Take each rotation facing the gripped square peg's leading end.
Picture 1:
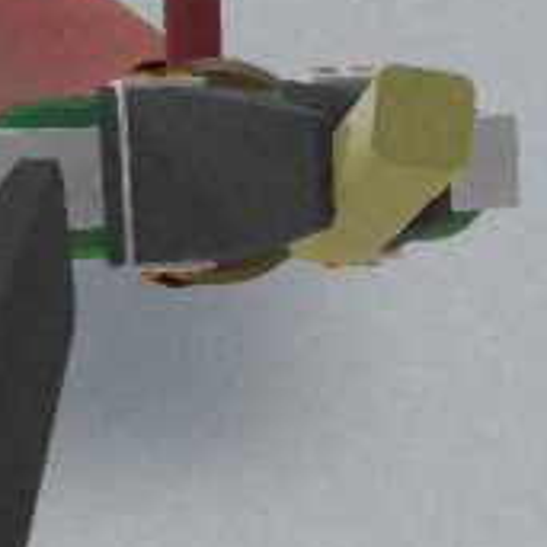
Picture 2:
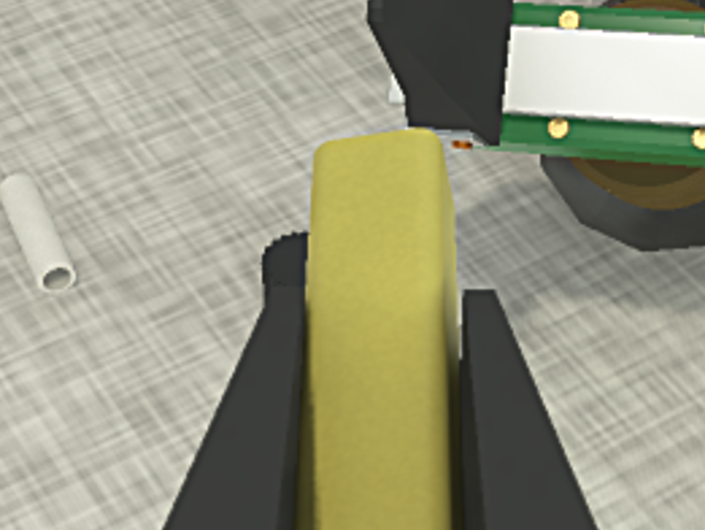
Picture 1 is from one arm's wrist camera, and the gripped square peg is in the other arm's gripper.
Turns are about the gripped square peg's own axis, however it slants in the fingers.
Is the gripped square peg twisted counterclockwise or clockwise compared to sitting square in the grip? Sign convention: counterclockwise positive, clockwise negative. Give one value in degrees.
-11
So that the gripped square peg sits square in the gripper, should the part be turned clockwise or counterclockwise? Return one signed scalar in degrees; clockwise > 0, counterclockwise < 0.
-11
